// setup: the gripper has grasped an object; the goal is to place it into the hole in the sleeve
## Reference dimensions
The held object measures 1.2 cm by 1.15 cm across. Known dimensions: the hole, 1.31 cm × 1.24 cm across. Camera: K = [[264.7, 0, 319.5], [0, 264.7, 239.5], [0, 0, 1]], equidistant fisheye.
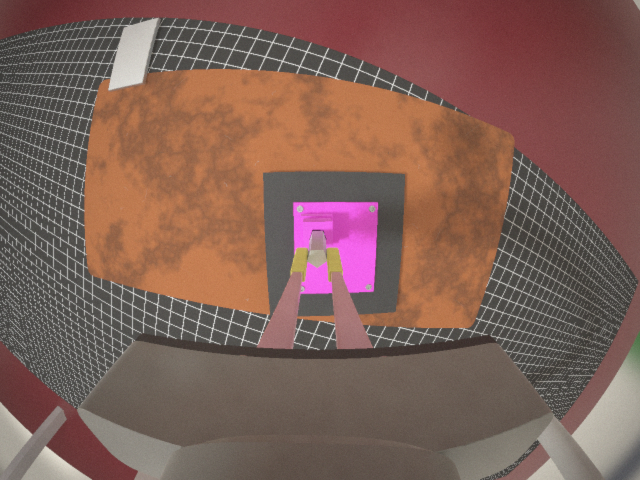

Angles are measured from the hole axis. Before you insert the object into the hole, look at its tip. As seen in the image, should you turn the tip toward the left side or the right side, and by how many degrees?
The left side, 2.7 degrees
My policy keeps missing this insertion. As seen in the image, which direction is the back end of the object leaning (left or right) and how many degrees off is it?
Left, 2.7 degrees
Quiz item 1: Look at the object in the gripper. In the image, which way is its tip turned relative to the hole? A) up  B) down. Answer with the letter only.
A
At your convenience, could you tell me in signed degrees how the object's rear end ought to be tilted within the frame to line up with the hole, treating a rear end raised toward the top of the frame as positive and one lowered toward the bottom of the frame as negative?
+4.3°
